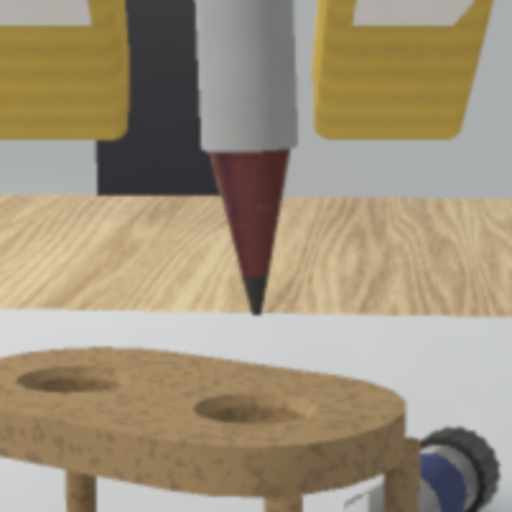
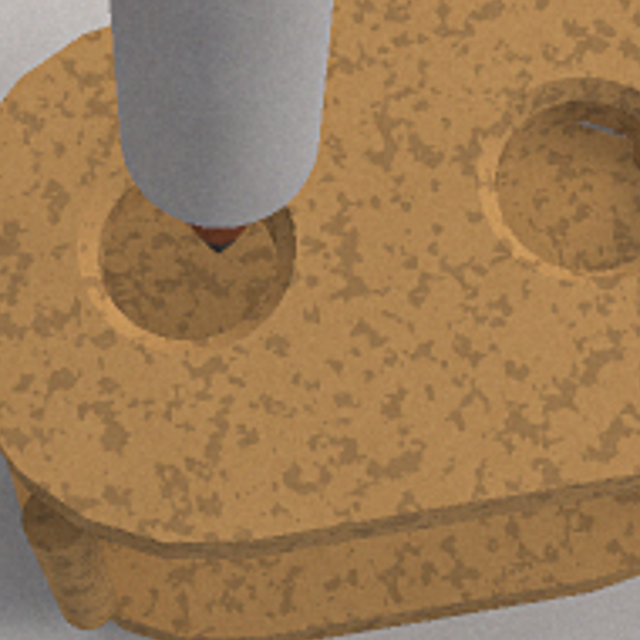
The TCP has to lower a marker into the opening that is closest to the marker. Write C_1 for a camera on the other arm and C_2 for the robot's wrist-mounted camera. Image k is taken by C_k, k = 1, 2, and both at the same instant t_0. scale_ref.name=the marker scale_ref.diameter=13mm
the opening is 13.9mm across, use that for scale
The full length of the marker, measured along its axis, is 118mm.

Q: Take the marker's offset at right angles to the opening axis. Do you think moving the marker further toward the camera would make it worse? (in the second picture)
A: Yes
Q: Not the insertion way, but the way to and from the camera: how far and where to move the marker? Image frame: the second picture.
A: 4 mm farther from the camera
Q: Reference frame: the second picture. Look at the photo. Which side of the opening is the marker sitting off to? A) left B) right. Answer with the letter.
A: B
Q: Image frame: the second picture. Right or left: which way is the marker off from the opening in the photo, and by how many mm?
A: Right, 2 mm
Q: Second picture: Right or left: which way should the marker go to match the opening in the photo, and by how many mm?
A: Left, 2 mm
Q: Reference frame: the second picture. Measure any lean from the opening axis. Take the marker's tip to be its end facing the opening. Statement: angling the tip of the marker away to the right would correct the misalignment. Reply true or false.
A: true
